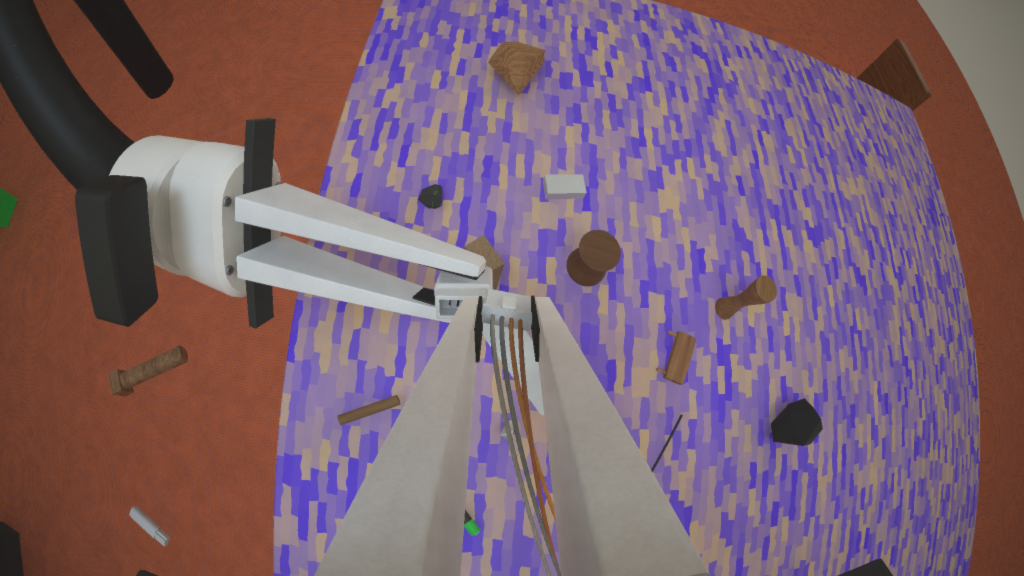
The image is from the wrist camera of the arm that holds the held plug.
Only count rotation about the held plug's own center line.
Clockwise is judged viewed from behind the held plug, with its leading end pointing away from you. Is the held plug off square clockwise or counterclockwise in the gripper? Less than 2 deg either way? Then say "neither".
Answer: Clockwise

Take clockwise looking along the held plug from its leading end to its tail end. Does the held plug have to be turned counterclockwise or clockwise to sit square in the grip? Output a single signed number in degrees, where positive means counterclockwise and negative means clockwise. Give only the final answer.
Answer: -12
